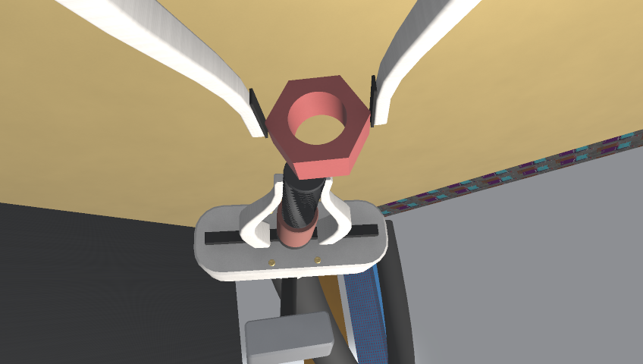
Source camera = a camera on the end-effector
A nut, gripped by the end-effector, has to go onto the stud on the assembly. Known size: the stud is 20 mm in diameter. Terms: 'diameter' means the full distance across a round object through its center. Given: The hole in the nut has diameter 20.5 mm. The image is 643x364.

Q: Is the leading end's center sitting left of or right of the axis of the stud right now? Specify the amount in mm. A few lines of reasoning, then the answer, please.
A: Leading end at (321, 138), stud at (305, 171)
Gap along the axis ≈ 28.9 mm
Pushed straight on, it lands at (314, 167)
Its miss has a component of 7.9 px right
Scale that way ≈ 2.24 px/mm
Offset = 7.9 / 2.24 = 3.5 mm
So: right, 3.5 mm
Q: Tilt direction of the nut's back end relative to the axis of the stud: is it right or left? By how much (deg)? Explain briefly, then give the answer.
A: Leading end at (321, 138)
10 mm back along its center line: (318, 126)
If it were straight, that would be at (323, 126)
The difference has a component of 4.8 px left
At about 2.77 px/mm, that's 4.8 / 2.77 = 1.7 mm
Its back end leans asin(1.7 / 10) = 10° that way, so its leading end points right
So: left, 10 degrees
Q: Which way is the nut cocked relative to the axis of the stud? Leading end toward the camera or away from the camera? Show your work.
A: Leading end at (321, 138)
10 mm back along its center line: (318, 126)
If it were straight, that would be at (323, 126)
The difference has a component of 1.1 px toward the camera
At about 2.46 px/mm, that's 1.1 / 2.46 = 0.4 mm
Its back end leans asin(0.4 / 10) = 2° that way, so its leading end points away from the camera
So: away
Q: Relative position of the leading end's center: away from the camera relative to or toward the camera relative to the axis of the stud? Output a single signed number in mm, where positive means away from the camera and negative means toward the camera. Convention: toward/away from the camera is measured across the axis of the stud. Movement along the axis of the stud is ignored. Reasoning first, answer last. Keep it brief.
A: Leading end at (321, 138), stud at (305, 171)
Gap along the axis ≈ 28.9 mm
Pushed straight on, it lands at (314, 167)
Its miss has a component of 6.2 px away from the camera
Scale that way ≈ 2.07 px/mm
Offset = 6.2 / 2.07 = 3.0 mm
So: 3.0
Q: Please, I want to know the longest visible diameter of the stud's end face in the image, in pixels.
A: 41 px
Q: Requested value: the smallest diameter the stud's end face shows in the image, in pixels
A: 37 px
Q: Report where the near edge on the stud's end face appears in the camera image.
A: (301, 190)
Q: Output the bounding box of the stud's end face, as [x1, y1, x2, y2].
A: [285, 153, 325, 190]
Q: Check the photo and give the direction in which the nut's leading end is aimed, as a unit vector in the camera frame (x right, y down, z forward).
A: [0.07, 0.33, 0.94]
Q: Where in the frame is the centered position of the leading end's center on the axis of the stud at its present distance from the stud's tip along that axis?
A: (310, 143)
